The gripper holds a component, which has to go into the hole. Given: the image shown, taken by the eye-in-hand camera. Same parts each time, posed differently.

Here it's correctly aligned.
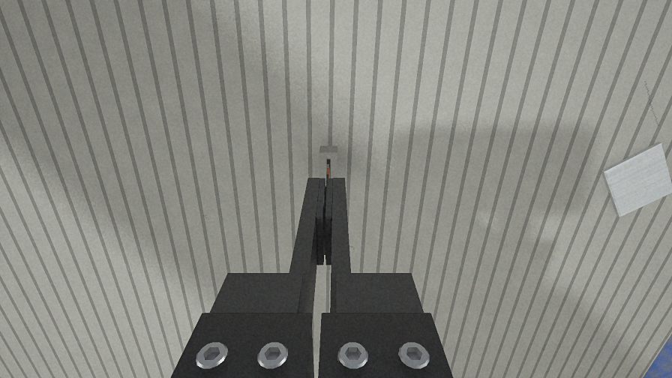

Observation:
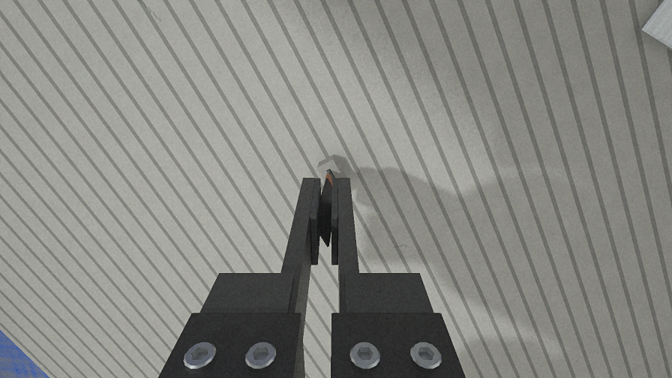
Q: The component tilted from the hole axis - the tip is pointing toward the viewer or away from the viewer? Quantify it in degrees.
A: 0 deg

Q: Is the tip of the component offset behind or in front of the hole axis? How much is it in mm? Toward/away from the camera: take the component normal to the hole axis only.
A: 0 mm
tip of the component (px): (333, 178)
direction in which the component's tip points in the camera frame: [0.06, -0.34, 0.94]

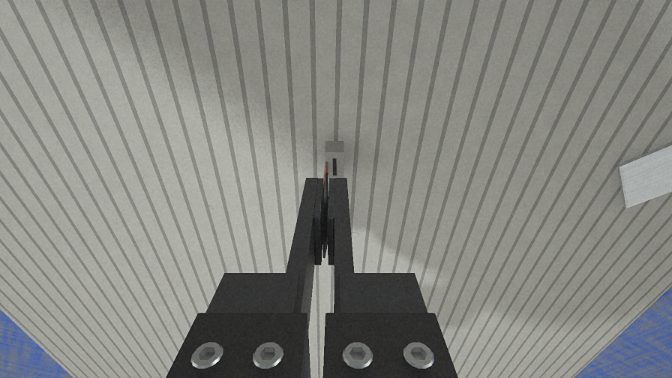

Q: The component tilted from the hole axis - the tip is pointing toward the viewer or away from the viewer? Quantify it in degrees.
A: 9 deg away

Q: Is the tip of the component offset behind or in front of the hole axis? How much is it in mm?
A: 1 mm behind
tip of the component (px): (325, 170)
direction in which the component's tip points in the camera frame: [-0.03, -0.47, 0.88]

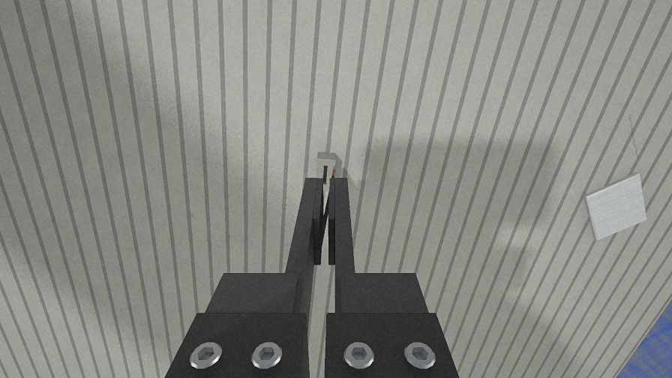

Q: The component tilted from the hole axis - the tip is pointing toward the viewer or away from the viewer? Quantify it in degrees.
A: 1 deg away

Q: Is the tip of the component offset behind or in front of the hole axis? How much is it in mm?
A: 1 mm in front
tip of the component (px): (334, 174)
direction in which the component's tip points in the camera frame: [0.07, -0.40, 0.91]

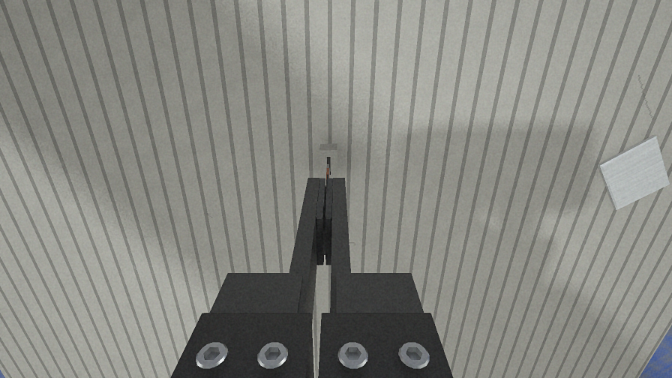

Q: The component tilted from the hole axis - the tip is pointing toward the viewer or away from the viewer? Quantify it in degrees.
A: 0 deg

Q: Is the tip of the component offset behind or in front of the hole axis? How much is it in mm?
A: 0 mm
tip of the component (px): (328, 173)
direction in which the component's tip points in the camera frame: [0.00, -0.43, 0.90]

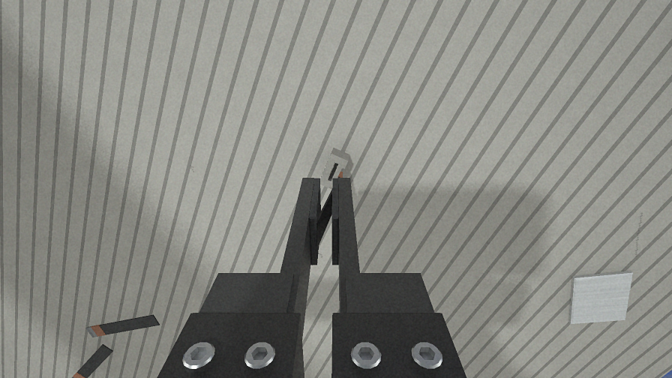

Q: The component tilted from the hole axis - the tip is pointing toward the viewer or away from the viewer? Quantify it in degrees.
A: 1 deg away

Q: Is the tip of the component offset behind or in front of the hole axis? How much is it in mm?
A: 0 mm
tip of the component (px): (343, 177)
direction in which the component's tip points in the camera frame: [0.17, -0.35, 0.92]

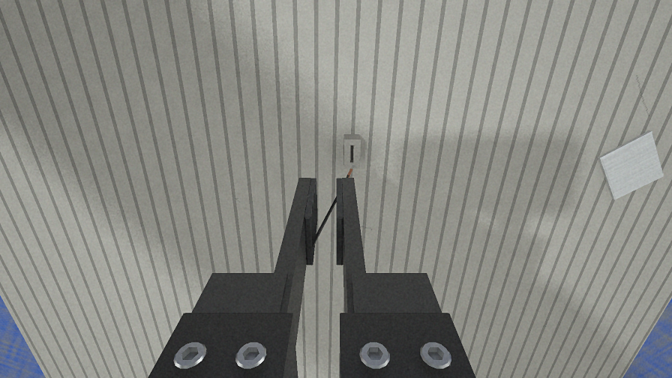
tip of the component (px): (350, 172)
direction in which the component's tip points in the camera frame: [0.24, -0.43, 0.87]

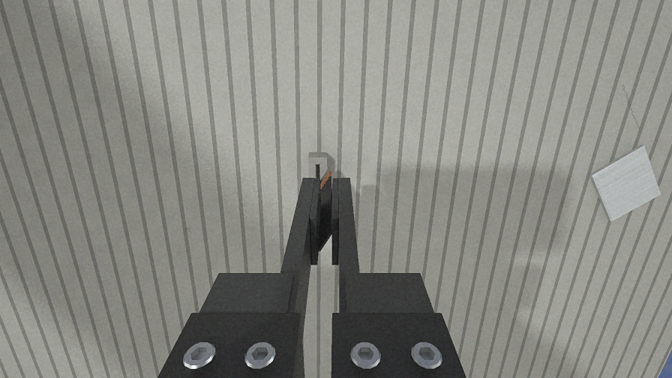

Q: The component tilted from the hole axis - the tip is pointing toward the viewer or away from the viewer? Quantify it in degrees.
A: 4 deg toward

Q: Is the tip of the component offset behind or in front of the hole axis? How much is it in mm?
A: 0 mm
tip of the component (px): (325, 174)
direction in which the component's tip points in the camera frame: [-0.04, -0.40, 0.92]
